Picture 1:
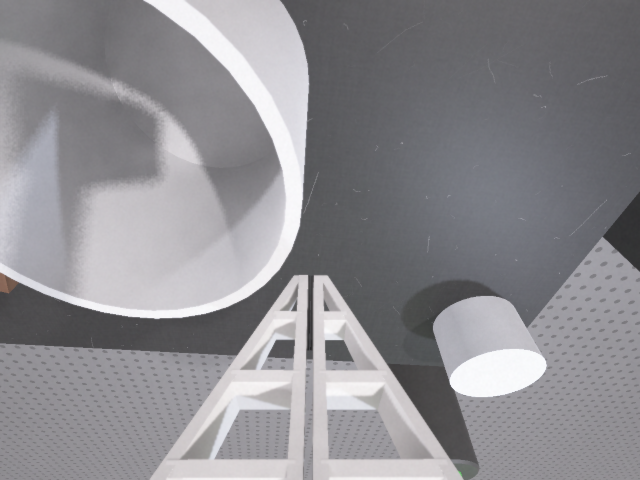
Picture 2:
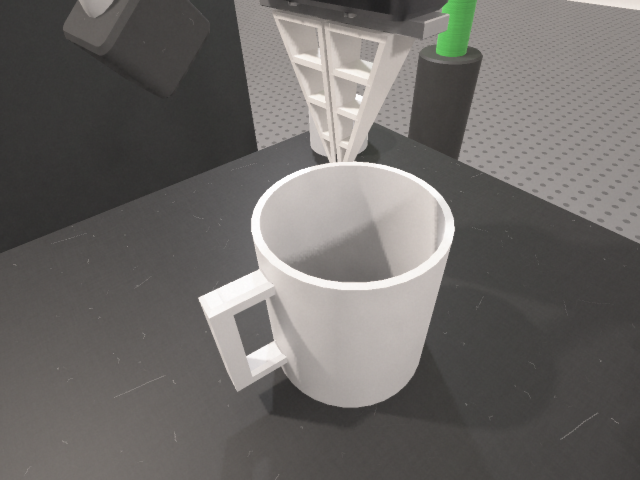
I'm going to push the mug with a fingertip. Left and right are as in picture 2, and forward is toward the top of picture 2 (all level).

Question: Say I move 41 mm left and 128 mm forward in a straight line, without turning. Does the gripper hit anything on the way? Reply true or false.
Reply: false
